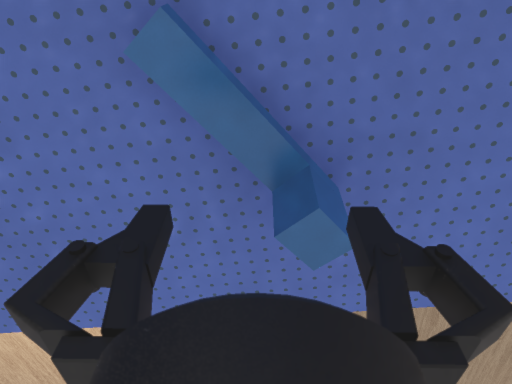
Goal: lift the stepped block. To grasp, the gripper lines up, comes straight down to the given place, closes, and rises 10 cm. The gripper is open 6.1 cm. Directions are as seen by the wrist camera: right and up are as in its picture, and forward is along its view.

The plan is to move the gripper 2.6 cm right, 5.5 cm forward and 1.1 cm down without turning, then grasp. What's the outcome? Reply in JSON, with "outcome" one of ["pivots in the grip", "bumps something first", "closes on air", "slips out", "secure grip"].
{"outcome": "secure grip"}

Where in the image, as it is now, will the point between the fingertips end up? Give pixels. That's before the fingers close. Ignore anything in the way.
(309, 231)

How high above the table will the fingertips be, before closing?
4.7 cm

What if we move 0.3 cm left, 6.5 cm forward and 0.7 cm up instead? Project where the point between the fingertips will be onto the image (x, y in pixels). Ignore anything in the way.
(252, 196)

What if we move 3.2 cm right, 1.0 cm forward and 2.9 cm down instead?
(343, 293)

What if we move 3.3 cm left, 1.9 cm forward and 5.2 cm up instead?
(175, 84)

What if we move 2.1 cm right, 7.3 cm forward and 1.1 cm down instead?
(294, 226)

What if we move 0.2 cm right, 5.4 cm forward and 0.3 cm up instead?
(262, 204)

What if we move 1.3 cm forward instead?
(259, 215)

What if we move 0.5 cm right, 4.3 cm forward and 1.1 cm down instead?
(268, 233)

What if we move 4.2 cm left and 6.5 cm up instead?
(139, 31)
